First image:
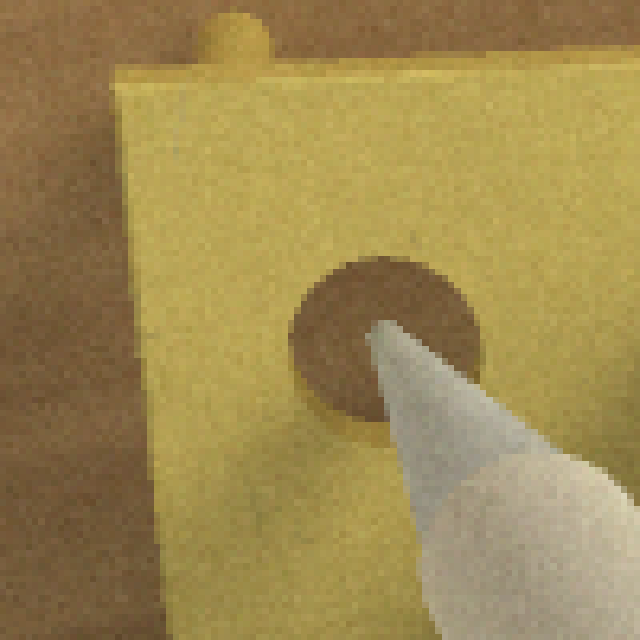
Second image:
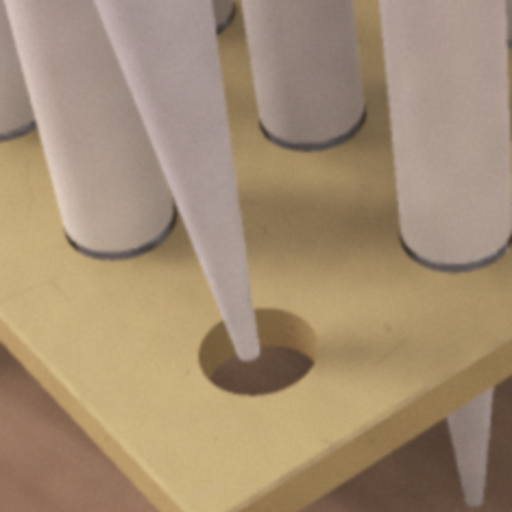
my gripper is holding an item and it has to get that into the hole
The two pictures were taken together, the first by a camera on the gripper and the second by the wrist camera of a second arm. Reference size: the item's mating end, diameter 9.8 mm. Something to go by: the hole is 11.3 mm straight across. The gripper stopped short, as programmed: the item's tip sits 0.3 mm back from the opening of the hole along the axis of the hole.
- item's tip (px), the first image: (385, 337)
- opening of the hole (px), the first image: (385, 353)
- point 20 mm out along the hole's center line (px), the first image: (392, 452)
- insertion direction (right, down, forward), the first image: [-0.12, -0.44, 0.89]
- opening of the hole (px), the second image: (258, 351)
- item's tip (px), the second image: (248, 353)
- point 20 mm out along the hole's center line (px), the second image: (229, 189)
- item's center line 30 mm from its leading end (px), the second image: (174, 75)
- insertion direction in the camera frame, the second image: [0.06, 0.67, 0.74]
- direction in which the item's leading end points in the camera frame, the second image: [0.15, 0.75, 0.65]
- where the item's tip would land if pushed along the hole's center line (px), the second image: (249, 356)
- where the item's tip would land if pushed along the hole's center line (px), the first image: (385, 336)
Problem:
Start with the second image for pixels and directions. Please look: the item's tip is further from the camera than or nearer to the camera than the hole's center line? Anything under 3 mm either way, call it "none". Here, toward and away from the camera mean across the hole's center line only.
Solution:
none
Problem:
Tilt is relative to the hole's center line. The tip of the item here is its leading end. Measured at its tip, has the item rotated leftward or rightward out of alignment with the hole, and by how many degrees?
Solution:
Rightward, 3.6°
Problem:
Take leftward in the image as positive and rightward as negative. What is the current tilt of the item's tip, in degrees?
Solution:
-3.6°
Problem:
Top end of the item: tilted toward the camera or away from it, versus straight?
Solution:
Away
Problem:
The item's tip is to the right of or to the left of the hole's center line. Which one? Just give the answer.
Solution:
left
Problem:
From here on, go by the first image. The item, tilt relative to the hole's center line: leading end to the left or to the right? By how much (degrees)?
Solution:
left, 8.5 degrees
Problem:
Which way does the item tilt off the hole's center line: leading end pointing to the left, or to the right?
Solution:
left
